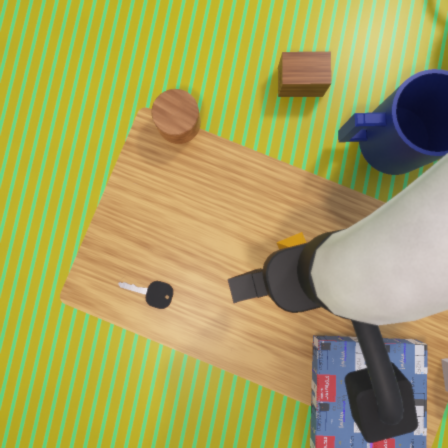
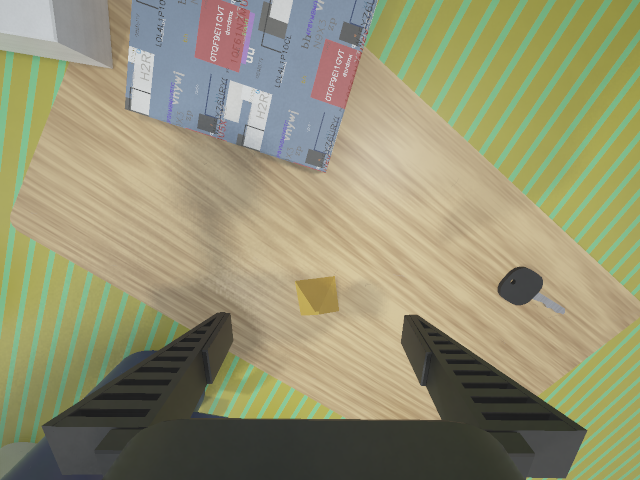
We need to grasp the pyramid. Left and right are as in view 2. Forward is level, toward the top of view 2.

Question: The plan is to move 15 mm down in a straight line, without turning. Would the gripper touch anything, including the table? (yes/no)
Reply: no
